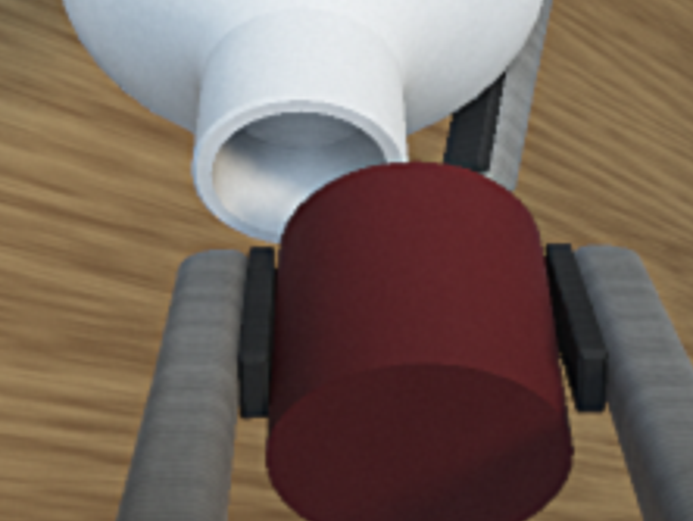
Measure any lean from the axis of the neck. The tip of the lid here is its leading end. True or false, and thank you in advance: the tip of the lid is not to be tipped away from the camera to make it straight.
True
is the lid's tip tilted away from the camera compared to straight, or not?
yes
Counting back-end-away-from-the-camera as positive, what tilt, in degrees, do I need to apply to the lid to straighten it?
2 degrees
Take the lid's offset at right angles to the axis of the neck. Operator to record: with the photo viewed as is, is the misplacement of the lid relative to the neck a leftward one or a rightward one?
Rightward
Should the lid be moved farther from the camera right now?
No
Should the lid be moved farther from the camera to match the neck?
No
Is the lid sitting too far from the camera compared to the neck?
Yes
